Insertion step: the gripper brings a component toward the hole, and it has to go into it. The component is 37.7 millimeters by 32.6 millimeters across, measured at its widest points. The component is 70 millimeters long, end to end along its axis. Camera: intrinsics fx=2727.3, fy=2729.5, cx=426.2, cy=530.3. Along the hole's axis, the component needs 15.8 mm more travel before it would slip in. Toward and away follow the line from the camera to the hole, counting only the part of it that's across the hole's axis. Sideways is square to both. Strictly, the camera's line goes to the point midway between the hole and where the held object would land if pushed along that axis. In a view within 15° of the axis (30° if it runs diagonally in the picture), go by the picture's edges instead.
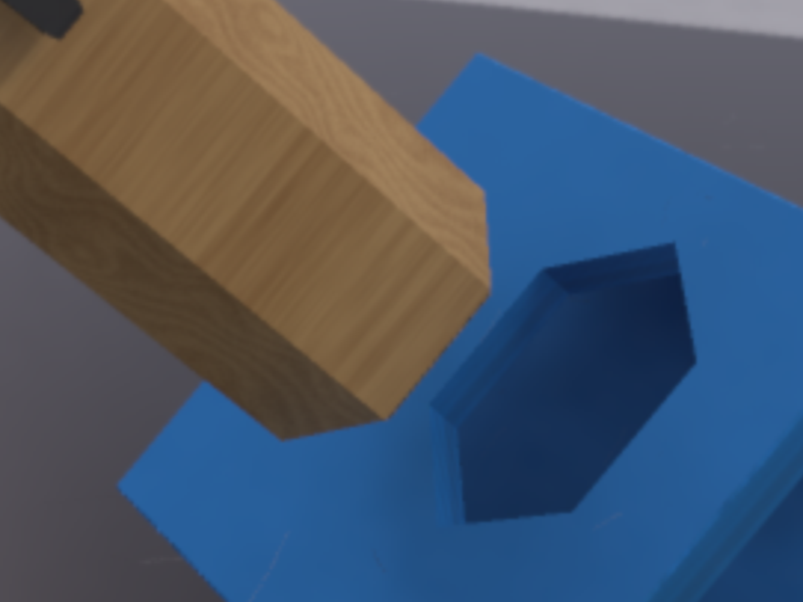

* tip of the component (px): [387, 321]
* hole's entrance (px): [556, 384]
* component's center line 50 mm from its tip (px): [74, 53]
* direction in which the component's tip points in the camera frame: [0.67, 0.54, 0.51]
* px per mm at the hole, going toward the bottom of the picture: 8.6
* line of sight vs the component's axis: 63°
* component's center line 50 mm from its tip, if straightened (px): [86, 53]
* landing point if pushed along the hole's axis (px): [472, 396]

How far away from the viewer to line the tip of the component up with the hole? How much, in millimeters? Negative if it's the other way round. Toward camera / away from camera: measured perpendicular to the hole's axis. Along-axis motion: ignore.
-12

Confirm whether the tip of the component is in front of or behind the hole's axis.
behind

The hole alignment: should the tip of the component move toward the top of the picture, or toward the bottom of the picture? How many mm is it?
up, 8 mm

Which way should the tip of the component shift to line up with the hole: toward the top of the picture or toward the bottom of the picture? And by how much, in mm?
up, 8 mm

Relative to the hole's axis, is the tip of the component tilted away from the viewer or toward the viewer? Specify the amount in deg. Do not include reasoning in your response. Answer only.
toward, 3°

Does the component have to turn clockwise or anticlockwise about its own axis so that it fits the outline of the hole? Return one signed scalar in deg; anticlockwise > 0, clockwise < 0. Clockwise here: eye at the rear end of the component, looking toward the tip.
0
